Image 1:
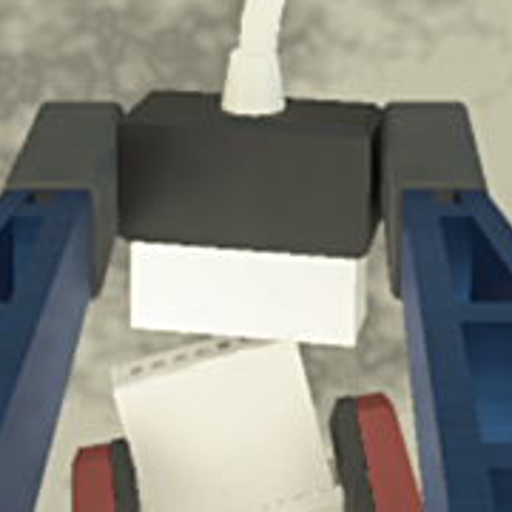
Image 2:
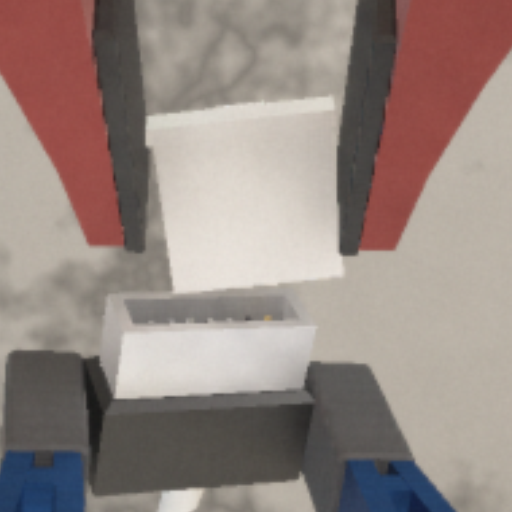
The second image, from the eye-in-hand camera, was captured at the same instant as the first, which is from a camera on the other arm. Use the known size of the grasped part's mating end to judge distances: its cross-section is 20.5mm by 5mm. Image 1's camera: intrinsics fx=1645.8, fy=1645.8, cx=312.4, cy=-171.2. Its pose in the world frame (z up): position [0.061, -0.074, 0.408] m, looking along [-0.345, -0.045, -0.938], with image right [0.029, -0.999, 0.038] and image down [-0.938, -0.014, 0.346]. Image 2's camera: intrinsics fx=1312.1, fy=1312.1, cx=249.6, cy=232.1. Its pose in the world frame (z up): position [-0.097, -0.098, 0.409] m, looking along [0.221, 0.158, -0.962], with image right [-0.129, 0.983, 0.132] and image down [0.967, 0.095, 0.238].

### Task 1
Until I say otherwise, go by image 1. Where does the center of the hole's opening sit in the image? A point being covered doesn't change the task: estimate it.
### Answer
[250, 320]
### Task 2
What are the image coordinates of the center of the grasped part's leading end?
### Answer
[202, 351]
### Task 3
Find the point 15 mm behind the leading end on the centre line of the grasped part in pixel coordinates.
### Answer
[234, 468]
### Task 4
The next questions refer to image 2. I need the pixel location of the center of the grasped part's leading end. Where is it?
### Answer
[258, 278]
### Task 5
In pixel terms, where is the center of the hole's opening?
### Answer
[212, 309]
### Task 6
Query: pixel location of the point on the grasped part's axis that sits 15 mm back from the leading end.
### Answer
[245, 162]
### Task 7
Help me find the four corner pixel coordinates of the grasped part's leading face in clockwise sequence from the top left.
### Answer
[176, 278], [340, 261], [343, 277], [174, 295]
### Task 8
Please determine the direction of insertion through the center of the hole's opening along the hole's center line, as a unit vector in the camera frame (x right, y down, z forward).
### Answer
[-0.16, 0.87, 0.46]
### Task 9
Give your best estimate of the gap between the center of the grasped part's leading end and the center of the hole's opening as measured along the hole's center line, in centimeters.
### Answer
0.4
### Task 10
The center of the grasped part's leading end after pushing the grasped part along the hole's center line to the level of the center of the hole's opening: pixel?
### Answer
[253, 306]
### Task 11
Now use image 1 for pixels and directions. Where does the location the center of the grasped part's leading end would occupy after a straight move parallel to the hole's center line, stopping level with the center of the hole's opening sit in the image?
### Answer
[202, 315]
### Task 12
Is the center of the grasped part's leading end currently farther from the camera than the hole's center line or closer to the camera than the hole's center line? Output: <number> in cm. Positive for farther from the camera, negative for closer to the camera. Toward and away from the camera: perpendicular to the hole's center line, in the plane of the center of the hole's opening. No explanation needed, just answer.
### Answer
+0.2
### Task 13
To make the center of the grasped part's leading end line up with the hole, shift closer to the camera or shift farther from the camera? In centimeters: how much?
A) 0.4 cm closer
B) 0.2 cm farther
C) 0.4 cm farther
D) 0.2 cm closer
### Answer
D
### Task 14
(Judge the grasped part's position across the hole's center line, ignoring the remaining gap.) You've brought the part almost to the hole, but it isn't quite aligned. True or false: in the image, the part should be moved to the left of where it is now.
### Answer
False
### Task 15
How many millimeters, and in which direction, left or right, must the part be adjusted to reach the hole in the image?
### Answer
5 mm, right
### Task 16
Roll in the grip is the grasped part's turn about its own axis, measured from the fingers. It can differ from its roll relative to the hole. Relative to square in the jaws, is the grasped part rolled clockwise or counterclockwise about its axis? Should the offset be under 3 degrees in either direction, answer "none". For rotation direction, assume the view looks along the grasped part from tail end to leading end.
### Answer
none
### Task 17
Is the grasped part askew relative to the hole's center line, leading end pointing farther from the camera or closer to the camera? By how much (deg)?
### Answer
7 degrees closer
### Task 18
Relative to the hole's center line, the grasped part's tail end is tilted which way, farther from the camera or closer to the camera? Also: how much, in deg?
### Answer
7 degrees farther
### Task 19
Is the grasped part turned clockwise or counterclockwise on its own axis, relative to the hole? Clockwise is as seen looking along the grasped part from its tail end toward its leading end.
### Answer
clockwise
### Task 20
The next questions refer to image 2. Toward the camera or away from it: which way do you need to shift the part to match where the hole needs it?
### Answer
Toward
